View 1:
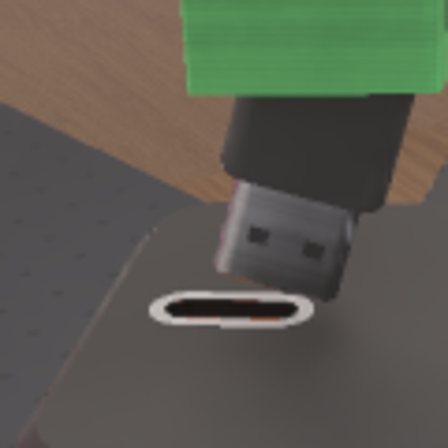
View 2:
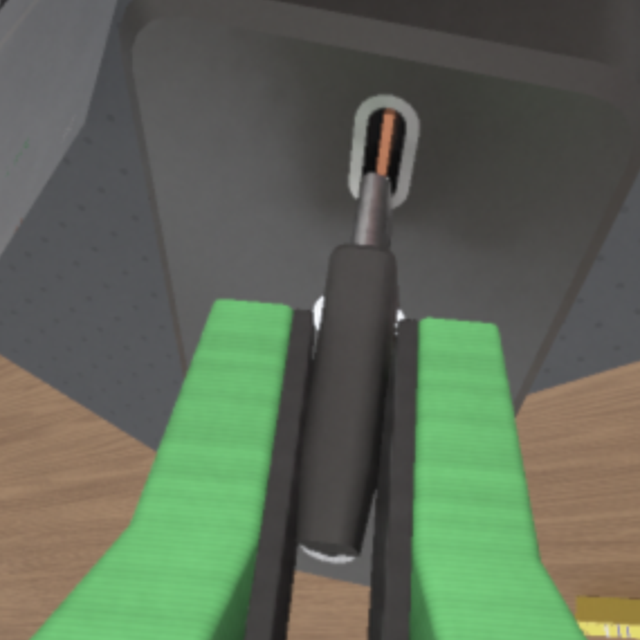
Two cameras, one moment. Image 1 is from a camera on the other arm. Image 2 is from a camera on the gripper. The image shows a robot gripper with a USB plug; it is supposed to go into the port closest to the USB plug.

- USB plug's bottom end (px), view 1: (274, 282)
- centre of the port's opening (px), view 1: (231, 309)
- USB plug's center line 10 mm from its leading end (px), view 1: (312, 141)
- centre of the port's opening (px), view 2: (382, 156)
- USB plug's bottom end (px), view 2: (377, 200)
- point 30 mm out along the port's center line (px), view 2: (298, 466)
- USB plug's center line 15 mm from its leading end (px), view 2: (354, 367)
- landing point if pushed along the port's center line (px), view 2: (381, 186)
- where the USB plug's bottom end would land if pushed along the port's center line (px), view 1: (276, 309)

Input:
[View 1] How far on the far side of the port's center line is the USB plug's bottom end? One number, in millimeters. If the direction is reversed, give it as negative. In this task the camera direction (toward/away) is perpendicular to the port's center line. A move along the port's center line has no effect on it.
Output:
0

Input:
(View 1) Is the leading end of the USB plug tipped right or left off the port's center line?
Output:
left

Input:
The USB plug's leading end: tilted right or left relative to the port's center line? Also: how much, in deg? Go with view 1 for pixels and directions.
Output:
left, 18°

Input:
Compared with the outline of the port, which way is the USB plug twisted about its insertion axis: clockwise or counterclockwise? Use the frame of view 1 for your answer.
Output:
It's twisted counterclockwise.

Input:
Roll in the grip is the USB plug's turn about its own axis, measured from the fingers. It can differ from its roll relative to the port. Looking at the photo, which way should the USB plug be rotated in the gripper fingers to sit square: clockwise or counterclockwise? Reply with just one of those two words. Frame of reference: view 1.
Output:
clockwise
